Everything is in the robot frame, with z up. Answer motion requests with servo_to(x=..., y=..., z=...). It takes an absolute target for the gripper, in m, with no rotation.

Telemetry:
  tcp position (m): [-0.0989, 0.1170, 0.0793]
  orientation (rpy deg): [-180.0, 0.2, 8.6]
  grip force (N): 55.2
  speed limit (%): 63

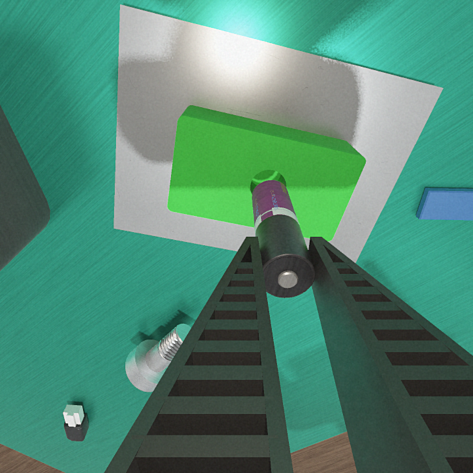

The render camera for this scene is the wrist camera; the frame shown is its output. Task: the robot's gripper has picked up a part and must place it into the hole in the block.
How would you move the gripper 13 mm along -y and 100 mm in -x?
servo_to(x=-0.1989, y=0.1040, z=0.0793)
